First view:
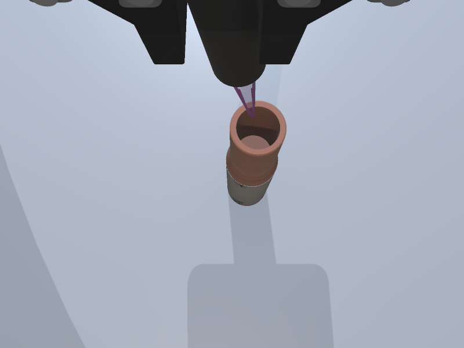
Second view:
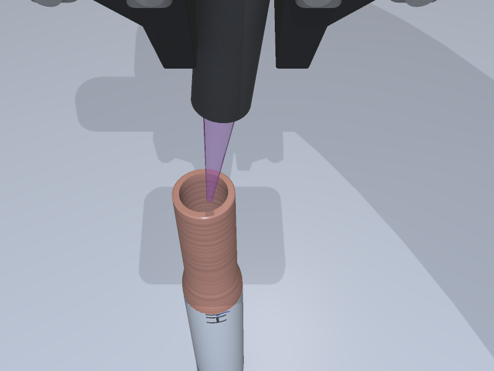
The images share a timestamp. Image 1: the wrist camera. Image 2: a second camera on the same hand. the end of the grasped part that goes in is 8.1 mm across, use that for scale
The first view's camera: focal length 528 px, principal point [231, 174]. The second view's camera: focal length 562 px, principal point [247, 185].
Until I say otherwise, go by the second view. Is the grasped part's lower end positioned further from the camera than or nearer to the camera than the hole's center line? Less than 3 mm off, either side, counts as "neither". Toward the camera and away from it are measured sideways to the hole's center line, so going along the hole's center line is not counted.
Nearer
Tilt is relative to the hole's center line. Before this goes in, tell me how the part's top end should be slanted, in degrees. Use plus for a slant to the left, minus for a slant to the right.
+6°
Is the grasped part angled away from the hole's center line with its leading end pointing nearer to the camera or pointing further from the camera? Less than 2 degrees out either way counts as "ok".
Further
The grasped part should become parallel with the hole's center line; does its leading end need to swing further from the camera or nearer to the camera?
Nearer
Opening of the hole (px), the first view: [258, 127]
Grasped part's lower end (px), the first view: [252, 115]
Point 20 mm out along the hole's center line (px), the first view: [261, 109]
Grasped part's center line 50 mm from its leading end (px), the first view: [233, 40]
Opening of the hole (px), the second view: [203, 192]
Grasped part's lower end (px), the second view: [209, 199]
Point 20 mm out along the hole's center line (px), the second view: [198, 143]
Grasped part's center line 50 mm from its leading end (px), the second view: [225, 63]
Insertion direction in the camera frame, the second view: [0.00, 0.62, 0.78]
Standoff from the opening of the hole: 1.3 mm
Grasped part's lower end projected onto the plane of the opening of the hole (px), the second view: [209, 202]
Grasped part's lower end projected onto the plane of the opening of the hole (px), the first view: [252, 116]
